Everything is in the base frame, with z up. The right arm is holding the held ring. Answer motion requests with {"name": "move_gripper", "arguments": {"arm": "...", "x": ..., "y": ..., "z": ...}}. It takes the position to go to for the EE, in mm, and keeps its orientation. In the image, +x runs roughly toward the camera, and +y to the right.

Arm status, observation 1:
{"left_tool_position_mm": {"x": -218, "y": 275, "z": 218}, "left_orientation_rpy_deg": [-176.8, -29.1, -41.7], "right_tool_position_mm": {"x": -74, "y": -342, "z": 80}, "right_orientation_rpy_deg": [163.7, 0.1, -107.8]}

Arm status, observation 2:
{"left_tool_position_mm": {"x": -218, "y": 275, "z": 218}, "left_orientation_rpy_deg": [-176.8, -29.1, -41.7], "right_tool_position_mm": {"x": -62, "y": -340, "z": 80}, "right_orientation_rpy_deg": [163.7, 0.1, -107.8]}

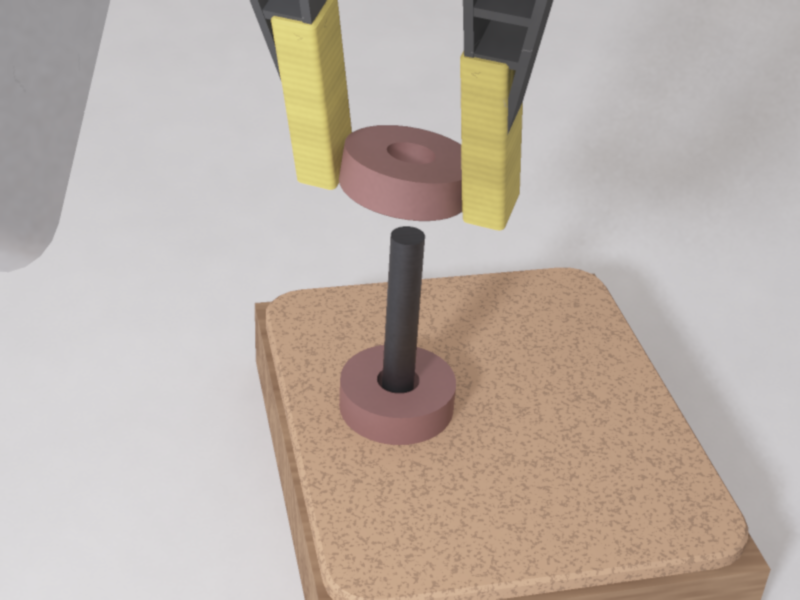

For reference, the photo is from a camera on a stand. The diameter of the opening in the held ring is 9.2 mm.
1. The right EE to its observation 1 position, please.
{"name": "move_gripper", "arguments": {"arm": "right", "x": -74, "y": -342, "z": 80}}
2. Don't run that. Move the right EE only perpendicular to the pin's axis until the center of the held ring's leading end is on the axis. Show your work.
Now at {"x": -62, "y": -340, "z": 80}
Move by {"x": -5, "y": 1, "z": 0}
x: -62 - 5 = -67
y: -340 + 1 = -339
z: 80 + 0 = 80
So: {"name": "move_gripper", "arguments": {"arm": "right", "x": -67, "y": -339, "z": 80}}
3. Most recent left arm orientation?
[-176.8, -29.1, -41.7]
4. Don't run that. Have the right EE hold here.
{"name": "move_gripper", "arguments": {"arm": "right", "x": -62, "y": -340, "z": 80}}
